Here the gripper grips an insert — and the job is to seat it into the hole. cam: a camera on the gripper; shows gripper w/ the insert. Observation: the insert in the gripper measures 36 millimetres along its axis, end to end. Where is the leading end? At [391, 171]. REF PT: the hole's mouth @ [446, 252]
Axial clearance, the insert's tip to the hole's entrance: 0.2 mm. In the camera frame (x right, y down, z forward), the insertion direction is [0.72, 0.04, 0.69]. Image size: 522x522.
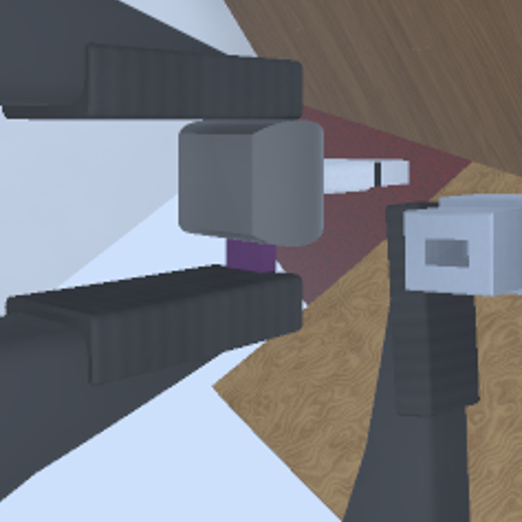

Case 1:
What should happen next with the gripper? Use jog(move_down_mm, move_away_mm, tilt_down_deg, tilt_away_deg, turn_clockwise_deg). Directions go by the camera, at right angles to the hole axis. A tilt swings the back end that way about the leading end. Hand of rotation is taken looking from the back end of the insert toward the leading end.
jog(13.2, -8.7, -1, -1, -2)
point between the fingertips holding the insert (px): [256, 194]
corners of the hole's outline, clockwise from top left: [424, 238], [468, 239], [468, 267], [425, 265]
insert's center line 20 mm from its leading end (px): [302, 177]
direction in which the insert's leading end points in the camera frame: [0.73, 0.03, 0.68]
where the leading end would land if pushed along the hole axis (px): [391, 171]
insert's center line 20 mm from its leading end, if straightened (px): [303, 174]
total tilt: 1 deg
